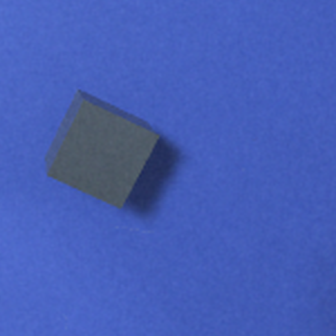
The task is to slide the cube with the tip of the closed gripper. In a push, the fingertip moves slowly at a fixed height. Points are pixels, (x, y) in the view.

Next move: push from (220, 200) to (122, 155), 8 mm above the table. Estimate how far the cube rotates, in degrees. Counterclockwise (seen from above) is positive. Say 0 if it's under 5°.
0
